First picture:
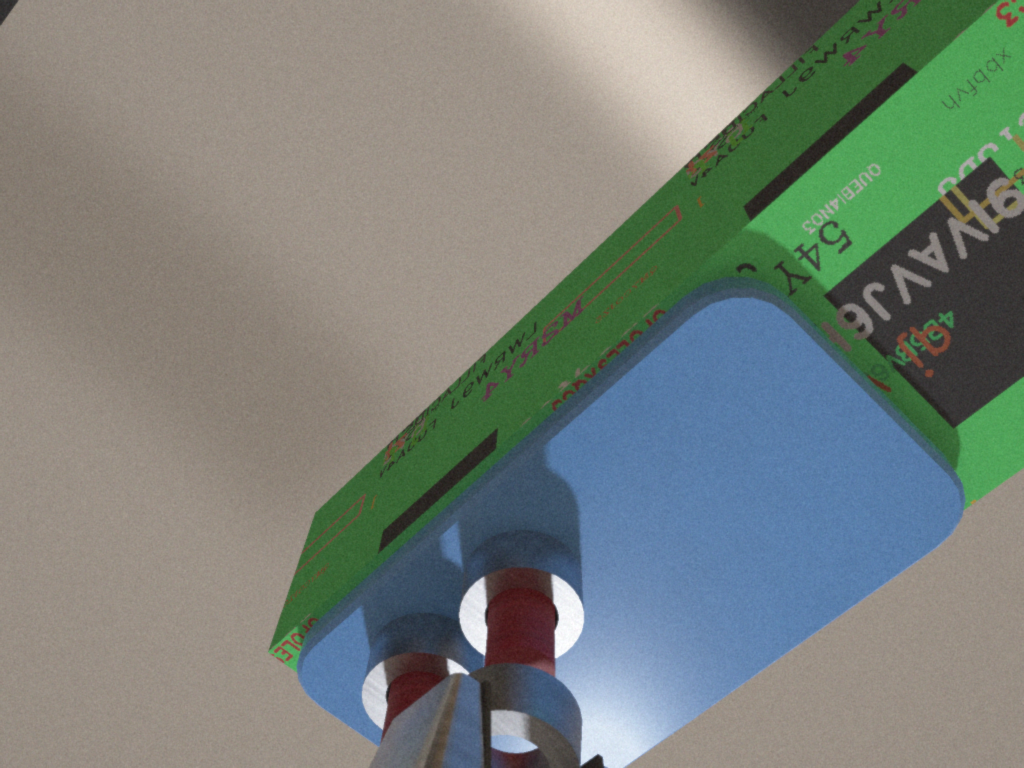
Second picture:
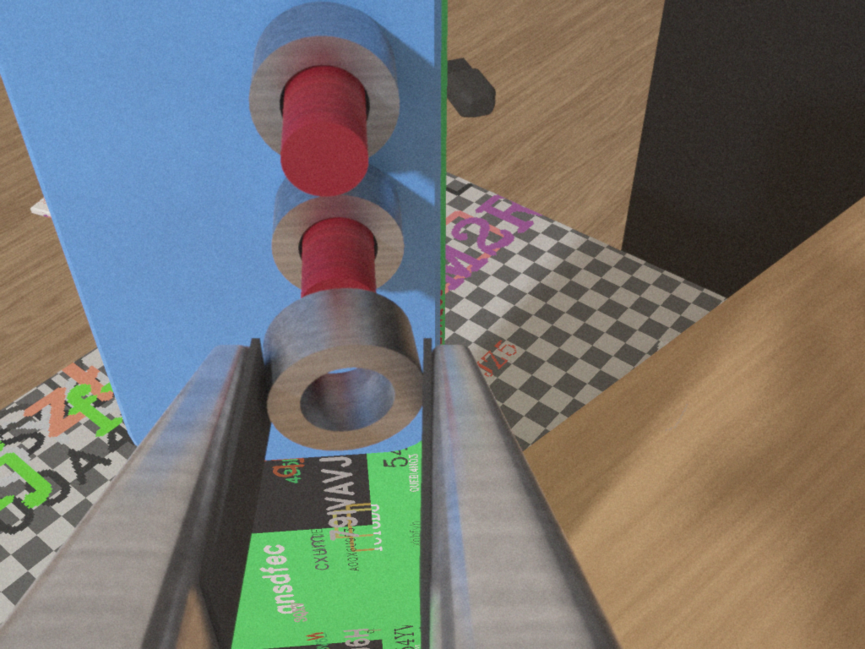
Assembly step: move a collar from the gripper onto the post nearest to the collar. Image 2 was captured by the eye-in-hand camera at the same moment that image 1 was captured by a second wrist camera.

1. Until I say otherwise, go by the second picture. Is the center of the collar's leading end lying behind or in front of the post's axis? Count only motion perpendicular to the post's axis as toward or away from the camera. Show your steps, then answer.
The second picture: leading end at (338, 342), post at (339, 306)
The first picture: leading end at (512, 719), post at (519, 674)
Let g be the gap along the axis, d the offset away from the second picture's camera, and s the offset to the right in the second picture
s ≈ -0.1 mm
In the second picture it looks 3.9 mm out along the axis: 0.67 g + 0.74 d = 3.9
In the first picture it looks 5.2 mm out along the axis: 0.67 g - 0.51 d - 0.53 s = 5.2
Solving: g = 6.9 mm, d = -1.0 mm
Final answer: in front
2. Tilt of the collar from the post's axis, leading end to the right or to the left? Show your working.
Leading end at (338, 342)
10 mm back along its center line: (349, 410)
If it were straight, that would be at (339, 410)
The difference has a component of 10.1 px to the right
At about 9.82 px/mm, that's 10.1 / 9.82 = 1.0 mm
Its rear end leans asin(1.0 / 10) = 6° that way, so its leading end points to the left
Final answer: left
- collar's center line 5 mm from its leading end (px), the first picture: (509, 748)
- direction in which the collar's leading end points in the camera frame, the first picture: [0.08, -0.37, 0.92]
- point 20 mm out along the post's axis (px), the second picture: (340, 440)
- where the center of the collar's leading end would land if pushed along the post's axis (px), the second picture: (338, 300)
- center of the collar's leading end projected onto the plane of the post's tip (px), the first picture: (514, 678)
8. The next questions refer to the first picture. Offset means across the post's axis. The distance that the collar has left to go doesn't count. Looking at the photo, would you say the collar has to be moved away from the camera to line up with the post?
No
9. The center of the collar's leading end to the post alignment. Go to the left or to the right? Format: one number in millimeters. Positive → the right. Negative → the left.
0.6
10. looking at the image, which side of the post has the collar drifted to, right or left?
left
